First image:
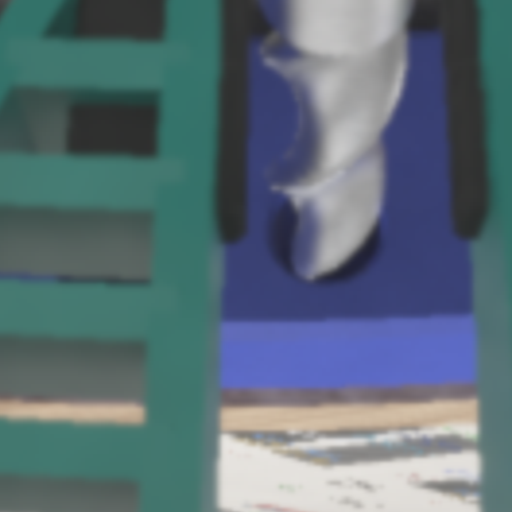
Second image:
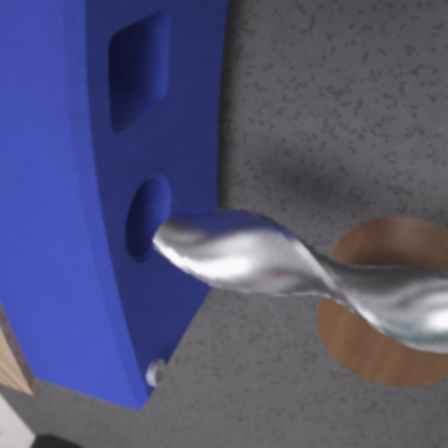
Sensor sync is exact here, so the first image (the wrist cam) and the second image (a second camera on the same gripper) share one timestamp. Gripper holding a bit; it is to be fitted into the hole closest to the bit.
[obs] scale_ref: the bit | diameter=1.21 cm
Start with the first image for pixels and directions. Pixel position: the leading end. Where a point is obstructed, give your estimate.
(322, 229)

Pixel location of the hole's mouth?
(326, 229)

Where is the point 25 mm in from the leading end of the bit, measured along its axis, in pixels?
(327, 152)

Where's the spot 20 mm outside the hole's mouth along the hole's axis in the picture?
(314, 171)

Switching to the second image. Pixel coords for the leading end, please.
(172, 230)

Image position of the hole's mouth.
(149, 218)

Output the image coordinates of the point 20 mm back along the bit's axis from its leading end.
(290, 265)

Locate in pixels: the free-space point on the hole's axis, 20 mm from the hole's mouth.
(261, 243)

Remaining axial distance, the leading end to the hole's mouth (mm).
5.4 mm

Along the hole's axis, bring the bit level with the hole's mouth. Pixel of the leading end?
(143, 224)

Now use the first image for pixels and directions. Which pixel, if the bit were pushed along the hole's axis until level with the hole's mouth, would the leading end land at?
(325, 243)

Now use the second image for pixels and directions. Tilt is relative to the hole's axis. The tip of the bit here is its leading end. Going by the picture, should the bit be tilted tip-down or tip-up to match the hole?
tip-down

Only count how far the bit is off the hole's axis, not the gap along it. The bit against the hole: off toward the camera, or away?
toward the camera

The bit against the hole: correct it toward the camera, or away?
away

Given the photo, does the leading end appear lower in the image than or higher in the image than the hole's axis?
Lower

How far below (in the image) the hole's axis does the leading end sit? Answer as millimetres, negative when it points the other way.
1.1

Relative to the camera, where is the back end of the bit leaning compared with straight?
Away from the camera

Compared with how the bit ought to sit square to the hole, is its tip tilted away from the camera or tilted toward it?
Toward it

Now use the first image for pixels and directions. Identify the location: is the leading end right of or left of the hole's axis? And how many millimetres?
0.4 mm left
